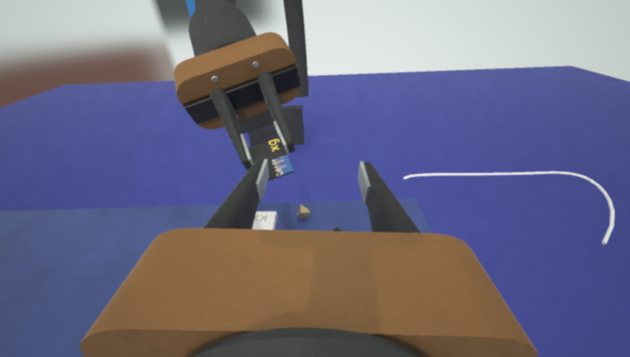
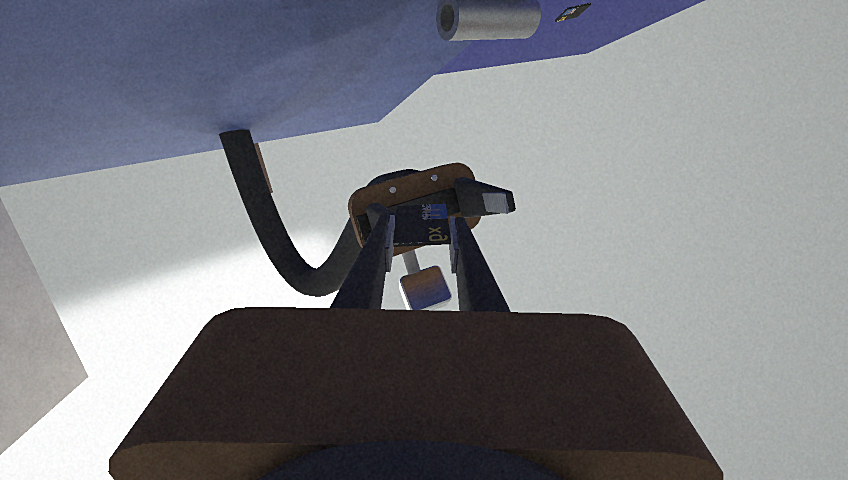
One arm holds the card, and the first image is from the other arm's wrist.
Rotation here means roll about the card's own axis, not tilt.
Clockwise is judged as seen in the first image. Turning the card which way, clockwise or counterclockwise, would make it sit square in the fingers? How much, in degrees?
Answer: counterclockwise, 4.0 deg
